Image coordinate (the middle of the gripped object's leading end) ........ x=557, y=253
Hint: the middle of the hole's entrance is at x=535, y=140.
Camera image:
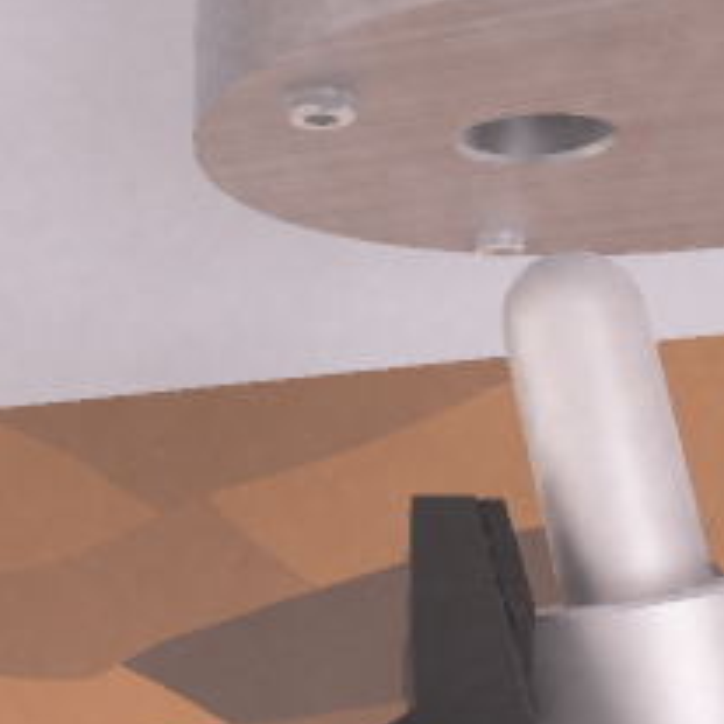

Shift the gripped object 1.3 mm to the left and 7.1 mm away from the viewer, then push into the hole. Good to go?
No. Swing the gripped object's rear end 10° to the left, pivoting on its tip. Then make that move, and slide it straight in.
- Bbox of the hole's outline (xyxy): [460, 116, 612, 162]
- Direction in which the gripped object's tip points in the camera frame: [-0.17, -0.95, 0.26]
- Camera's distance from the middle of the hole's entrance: 12.2 cm
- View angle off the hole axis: 73°
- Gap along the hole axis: 11.8 mm
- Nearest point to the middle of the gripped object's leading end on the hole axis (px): x=542, y=273
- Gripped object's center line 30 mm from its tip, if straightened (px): x=577, y=646
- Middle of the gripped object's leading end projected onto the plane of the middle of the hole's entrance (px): x=550, y=114
